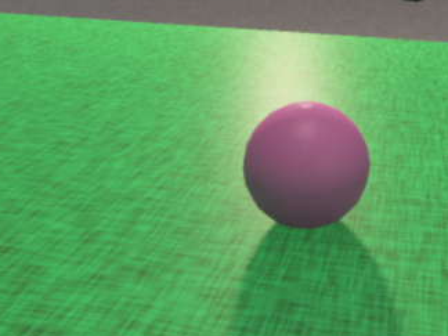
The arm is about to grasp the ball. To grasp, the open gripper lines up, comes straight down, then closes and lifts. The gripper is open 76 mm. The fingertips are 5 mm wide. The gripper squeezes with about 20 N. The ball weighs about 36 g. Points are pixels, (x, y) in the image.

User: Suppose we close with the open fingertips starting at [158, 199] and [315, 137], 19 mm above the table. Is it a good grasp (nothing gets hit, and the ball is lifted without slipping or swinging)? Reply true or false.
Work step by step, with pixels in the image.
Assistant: Way in: clear.
The fingers overlap it by 17 mm from their tips.
They only catch its edge, so the first finger pushes it aside.
Answer: false
